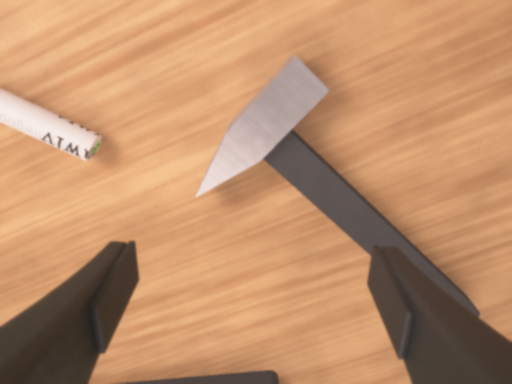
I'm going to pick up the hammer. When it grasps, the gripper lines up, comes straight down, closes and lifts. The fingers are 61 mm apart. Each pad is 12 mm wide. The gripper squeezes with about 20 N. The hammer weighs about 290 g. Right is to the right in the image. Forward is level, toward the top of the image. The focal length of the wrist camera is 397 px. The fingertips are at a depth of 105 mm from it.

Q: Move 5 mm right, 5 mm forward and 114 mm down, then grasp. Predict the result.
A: It's held firmly, and lifts cleanly.

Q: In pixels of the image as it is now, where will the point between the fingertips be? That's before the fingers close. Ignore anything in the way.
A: [265, 135]

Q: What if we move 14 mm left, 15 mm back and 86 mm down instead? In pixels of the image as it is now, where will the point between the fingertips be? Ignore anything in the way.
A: [226, 190]

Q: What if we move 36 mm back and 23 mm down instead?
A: [254, 314]

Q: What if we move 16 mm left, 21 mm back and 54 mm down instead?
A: [217, 233]

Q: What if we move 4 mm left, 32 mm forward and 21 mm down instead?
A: [241, 125]

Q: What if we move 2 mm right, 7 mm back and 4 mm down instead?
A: [259, 275]

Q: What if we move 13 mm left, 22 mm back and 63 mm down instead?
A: [225, 226]

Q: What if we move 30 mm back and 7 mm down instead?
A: [254, 330]

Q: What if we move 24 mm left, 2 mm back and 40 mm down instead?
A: [186, 205]
